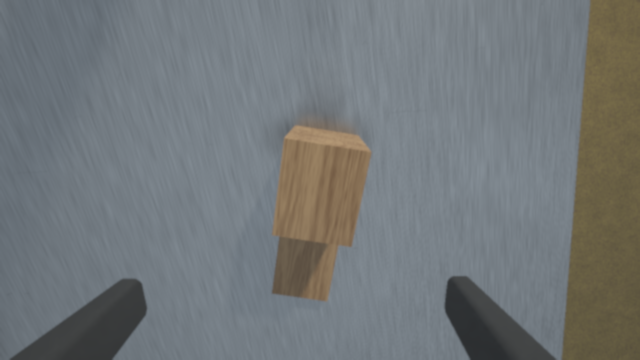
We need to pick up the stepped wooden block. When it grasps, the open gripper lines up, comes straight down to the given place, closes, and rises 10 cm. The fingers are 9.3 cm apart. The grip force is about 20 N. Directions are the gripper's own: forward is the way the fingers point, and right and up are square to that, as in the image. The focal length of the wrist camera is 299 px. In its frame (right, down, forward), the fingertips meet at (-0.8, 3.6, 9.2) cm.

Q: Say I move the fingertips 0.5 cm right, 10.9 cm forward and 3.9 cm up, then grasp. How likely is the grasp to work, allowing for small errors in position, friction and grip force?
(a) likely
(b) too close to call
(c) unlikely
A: b

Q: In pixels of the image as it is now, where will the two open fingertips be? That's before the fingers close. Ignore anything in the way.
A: (241, 128) and (391, 125)

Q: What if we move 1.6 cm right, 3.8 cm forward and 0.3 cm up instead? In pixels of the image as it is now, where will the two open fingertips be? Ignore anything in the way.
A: (229, 233) and (448, 231)

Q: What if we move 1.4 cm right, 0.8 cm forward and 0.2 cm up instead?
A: (199, 274) and (481, 272)

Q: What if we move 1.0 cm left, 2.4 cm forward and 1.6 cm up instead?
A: (149, 218) and (398, 215)

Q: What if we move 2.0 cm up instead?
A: (132, 237) and (452, 234)
